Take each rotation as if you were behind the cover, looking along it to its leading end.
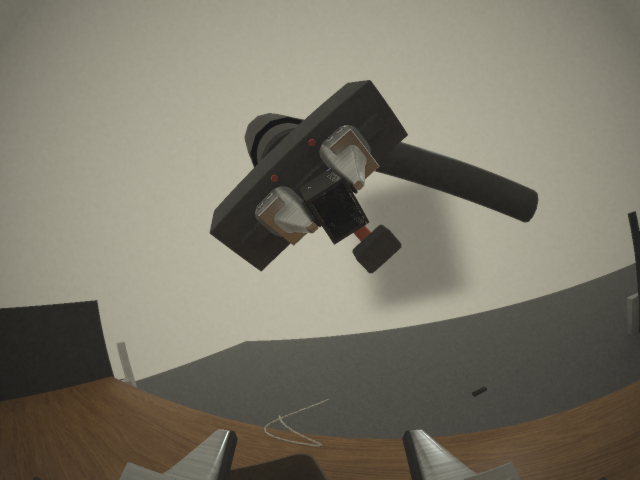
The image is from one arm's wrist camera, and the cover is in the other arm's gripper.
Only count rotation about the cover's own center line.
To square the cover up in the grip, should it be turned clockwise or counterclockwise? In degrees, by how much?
11 deg clockwise
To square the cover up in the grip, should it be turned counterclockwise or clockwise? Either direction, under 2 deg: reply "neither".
Clockwise
